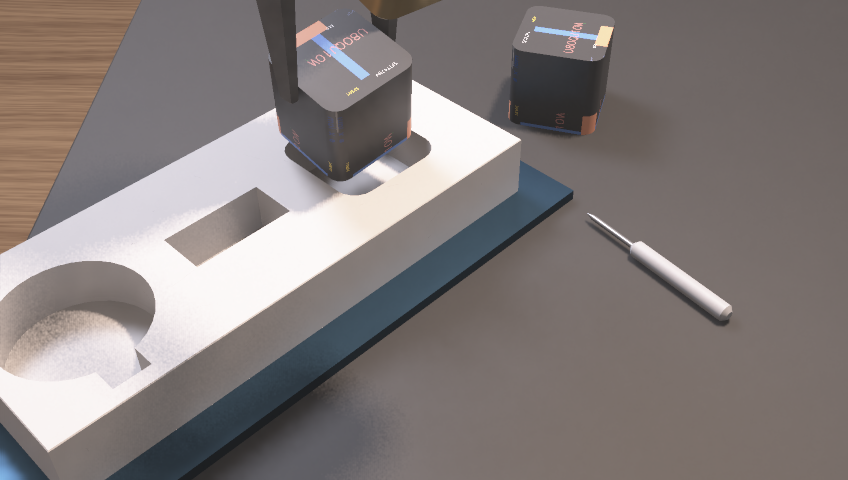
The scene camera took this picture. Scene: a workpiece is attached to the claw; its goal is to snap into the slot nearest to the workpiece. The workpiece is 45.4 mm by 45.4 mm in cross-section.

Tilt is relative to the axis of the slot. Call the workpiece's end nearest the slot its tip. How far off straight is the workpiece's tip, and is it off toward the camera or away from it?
13°, away from the camera
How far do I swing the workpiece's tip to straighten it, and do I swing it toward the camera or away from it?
13°, toward the camera
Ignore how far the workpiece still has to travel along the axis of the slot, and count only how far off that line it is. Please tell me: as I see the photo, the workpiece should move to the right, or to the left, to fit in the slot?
To the right
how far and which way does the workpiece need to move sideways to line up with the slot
5 mm right
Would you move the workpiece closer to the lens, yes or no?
Yes
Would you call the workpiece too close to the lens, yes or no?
No
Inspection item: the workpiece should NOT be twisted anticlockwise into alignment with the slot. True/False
False
